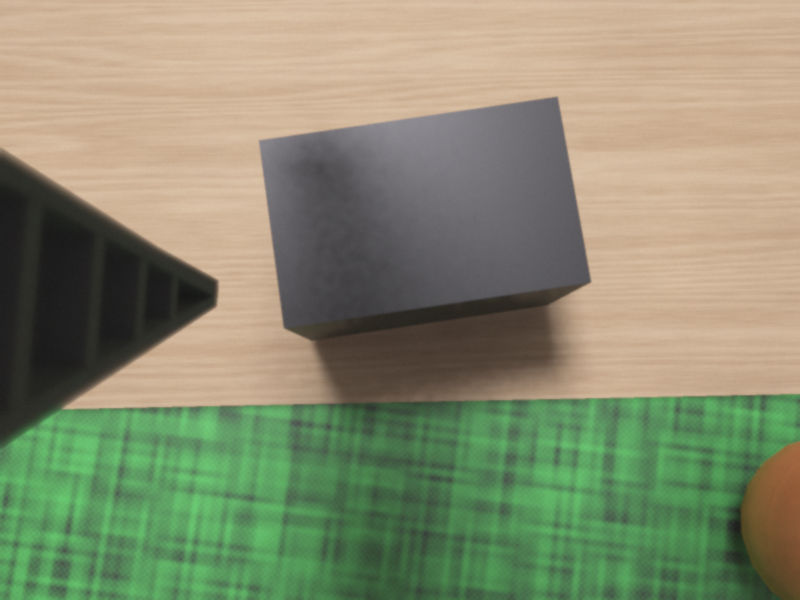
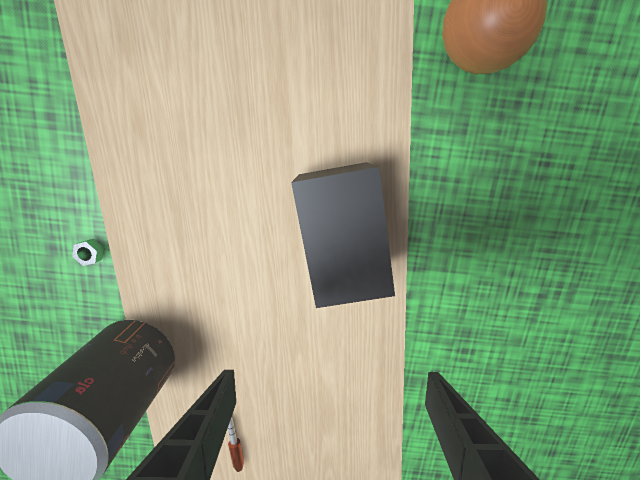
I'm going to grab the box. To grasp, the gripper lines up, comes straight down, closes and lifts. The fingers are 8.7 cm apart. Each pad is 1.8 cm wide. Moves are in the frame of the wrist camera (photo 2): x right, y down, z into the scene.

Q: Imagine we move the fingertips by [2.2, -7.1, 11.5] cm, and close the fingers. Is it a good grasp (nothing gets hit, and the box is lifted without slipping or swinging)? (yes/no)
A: yes

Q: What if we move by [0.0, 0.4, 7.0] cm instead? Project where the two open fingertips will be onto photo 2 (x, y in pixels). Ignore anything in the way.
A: [261, 346] and [392, 348]

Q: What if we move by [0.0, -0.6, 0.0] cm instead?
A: [235, 372] and [426, 374]

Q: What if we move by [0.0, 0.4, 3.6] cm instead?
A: [251, 365] and [406, 367]
